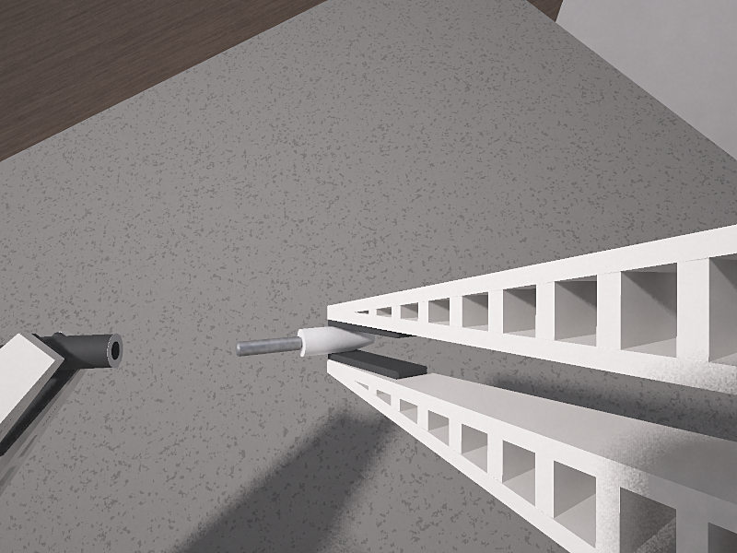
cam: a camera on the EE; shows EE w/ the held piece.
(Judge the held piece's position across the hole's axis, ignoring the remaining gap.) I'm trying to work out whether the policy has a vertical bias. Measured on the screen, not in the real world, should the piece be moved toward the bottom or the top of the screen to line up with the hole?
Top
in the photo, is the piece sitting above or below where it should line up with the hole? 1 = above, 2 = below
2
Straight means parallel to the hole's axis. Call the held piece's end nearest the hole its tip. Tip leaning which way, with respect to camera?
Toward the camera.
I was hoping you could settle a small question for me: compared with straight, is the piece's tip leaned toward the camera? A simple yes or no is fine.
Yes
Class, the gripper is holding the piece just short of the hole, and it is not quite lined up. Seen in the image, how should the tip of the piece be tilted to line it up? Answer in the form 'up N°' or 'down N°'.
up 3.2°
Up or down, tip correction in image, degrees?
Up 3.2°
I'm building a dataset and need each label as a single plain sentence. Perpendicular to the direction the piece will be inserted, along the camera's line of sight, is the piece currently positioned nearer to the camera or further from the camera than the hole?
It is positioned further from the camera.
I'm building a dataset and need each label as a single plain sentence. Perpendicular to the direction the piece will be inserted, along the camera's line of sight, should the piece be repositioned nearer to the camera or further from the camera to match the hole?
It should be repositioned nearer to the camera.
